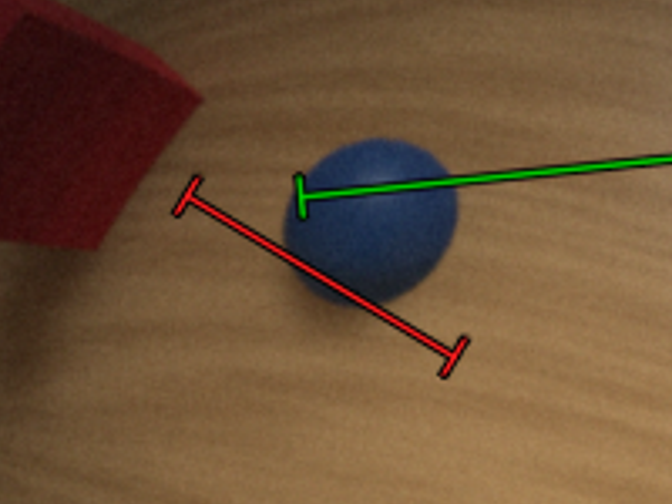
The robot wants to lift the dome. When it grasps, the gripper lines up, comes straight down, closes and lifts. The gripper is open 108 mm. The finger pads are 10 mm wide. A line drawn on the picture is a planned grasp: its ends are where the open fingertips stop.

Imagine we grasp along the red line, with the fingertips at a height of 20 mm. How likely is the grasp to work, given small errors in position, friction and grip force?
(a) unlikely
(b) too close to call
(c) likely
a
